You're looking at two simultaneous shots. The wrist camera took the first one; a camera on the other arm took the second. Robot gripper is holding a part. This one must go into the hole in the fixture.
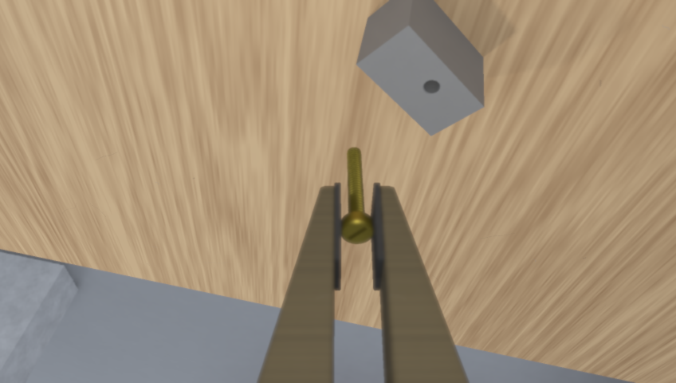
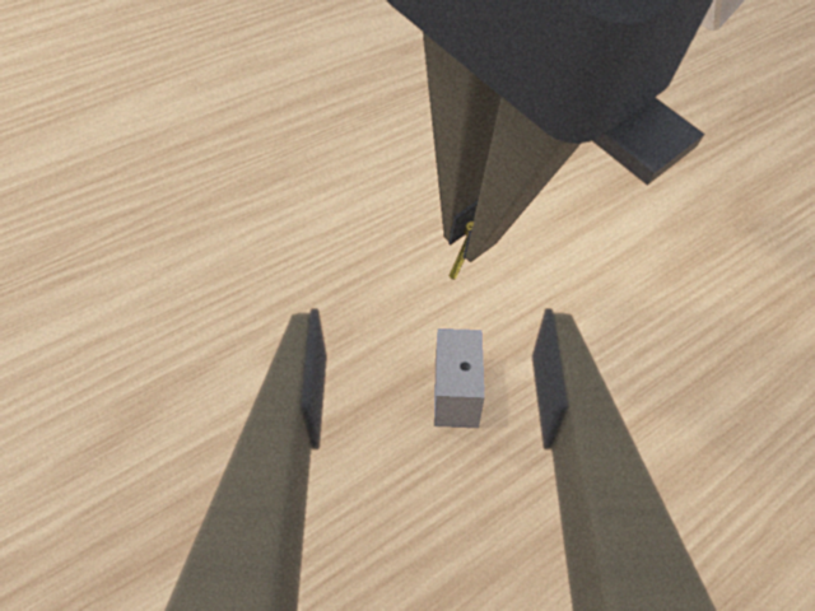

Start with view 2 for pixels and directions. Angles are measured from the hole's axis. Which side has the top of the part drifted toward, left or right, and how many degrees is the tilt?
Right, 13°

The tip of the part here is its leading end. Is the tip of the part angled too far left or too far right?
Too far left

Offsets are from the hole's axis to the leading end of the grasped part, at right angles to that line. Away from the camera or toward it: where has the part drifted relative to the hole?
Away from it

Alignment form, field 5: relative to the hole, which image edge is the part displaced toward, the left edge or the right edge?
Left edge

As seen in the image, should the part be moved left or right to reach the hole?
Right
